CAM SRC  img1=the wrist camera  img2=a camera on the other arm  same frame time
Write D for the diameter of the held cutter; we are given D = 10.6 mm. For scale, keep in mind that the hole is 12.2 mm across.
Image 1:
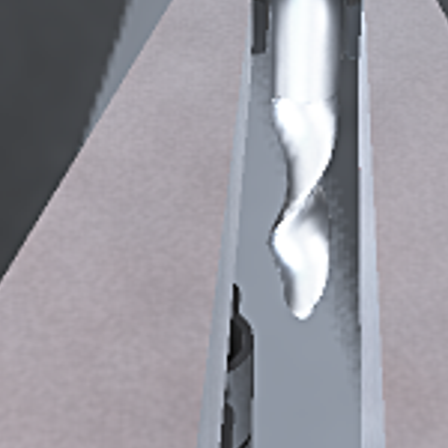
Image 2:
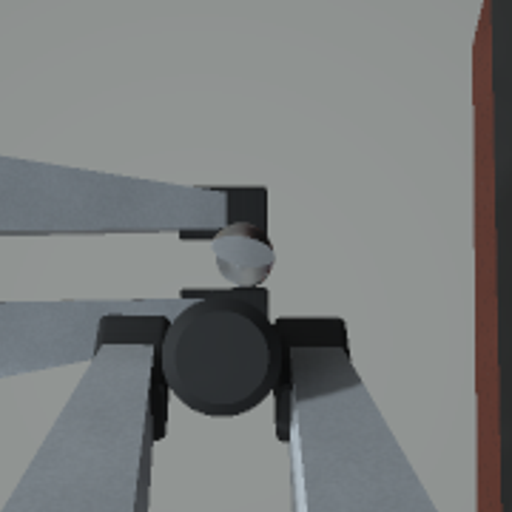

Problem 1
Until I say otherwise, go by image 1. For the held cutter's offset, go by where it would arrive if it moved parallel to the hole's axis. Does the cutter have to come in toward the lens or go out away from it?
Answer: in
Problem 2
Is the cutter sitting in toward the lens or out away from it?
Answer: out
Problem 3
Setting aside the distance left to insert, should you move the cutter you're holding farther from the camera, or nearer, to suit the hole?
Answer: Nearer
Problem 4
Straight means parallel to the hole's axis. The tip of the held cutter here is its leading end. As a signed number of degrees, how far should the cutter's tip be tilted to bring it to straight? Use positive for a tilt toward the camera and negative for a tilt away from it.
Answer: -2°
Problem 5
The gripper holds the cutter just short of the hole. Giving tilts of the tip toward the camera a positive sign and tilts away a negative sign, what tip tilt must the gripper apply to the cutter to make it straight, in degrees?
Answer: -2°
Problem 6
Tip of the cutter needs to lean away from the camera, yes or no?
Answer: Yes
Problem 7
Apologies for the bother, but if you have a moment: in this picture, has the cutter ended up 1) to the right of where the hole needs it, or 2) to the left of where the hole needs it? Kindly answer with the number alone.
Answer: 1
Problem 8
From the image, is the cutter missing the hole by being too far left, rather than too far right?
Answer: No
